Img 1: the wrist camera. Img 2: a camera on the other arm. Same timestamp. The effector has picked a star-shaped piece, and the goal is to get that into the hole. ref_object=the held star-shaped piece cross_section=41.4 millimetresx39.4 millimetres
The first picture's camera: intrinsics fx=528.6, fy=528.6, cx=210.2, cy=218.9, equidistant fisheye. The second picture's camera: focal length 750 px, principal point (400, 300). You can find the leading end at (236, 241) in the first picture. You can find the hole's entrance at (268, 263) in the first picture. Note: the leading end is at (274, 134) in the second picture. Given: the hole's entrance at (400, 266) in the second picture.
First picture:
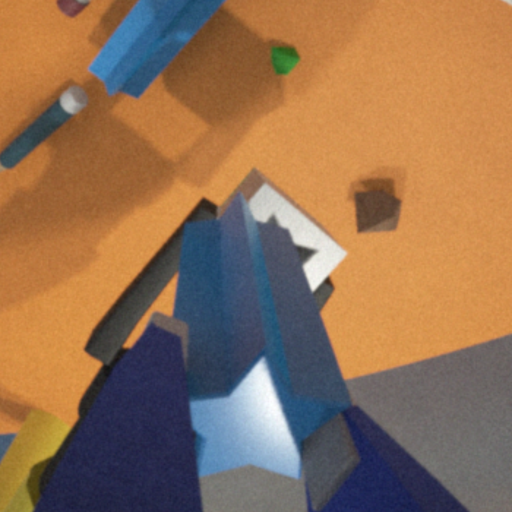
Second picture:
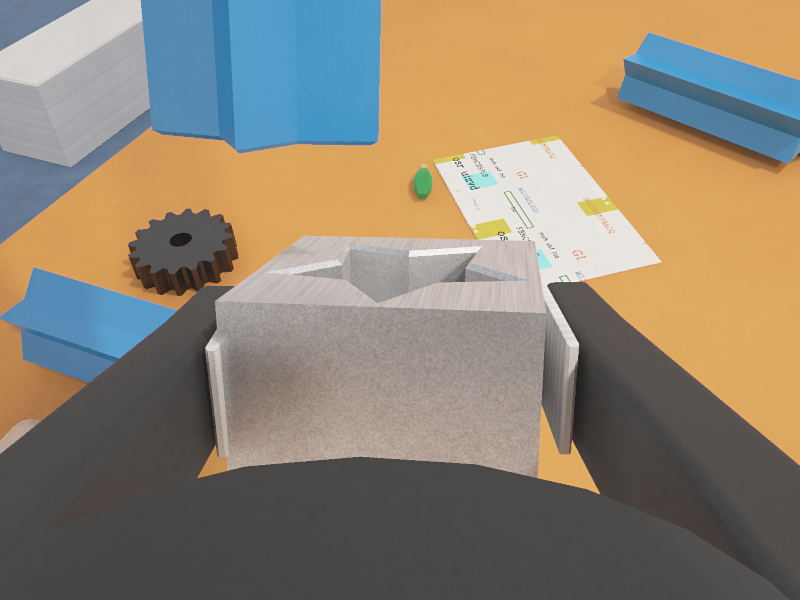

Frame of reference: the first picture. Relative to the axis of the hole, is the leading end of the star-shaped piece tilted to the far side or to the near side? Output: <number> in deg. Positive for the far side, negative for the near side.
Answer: -5

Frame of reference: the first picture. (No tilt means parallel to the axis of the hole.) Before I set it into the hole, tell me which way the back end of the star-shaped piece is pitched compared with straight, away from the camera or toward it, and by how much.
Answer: Away from the camera by 5°

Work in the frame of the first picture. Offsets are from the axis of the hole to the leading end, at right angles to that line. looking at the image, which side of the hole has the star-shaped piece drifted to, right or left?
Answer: left

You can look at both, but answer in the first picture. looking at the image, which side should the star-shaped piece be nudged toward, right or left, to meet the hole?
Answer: right

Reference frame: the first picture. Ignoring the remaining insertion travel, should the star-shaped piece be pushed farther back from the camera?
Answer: Yes.

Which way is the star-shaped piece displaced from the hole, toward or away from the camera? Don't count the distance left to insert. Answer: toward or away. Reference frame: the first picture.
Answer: toward

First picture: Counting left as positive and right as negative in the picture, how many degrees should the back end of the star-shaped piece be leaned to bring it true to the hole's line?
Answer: -3°

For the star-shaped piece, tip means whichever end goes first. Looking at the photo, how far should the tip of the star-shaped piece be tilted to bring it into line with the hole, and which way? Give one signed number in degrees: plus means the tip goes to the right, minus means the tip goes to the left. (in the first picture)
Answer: -3°
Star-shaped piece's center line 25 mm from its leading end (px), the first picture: (238, 267)
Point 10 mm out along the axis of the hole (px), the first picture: (271, 270)
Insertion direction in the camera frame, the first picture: [-0.01, -0.24, 0.97]
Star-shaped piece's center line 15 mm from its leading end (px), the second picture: (271, 50)
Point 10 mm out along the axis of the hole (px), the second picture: (399, 213)
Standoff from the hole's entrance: 2.38 cm
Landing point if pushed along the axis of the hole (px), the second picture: (280, 259)
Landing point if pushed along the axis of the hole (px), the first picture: (232, 226)

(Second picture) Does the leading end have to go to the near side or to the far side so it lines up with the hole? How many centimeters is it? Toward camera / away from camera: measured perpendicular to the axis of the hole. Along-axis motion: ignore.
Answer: 0.82 cm to the near side

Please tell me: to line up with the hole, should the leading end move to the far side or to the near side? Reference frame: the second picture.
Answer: Near side
